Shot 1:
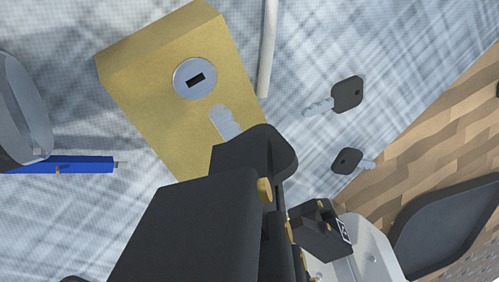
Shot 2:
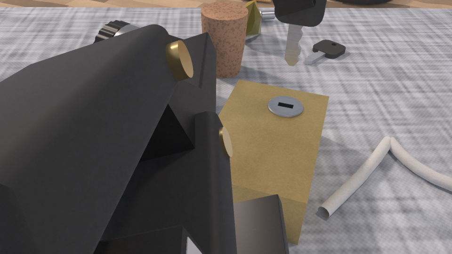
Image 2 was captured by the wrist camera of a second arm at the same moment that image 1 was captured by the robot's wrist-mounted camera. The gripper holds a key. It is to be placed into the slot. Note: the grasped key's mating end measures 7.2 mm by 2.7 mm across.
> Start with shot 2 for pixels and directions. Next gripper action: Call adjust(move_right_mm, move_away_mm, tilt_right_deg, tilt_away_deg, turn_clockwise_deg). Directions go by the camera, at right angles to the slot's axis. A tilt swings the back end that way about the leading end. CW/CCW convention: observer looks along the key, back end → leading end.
adjust(0.0, 0.0, 0, 0, 0)
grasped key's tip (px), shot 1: (215, 108)
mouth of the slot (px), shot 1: (195, 80)
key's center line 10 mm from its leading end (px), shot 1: (225, 122)
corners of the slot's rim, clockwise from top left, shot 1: (185, 81), (202, 71), (205, 78), (188, 88)
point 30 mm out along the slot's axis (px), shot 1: (221, 116)
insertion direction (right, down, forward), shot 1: [-0.41, -0.54, 0.74]
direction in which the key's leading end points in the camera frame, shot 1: [-0.41, -0.54, 0.74]
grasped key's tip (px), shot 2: (291, 64)
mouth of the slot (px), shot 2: (285, 105)
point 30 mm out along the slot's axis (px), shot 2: (293, 53)
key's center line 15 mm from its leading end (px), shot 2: (295, 35)
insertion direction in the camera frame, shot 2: [-0.02, 0.78, 0.62]
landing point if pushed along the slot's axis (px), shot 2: (285, 105)
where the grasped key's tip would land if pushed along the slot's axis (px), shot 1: (195, 80)
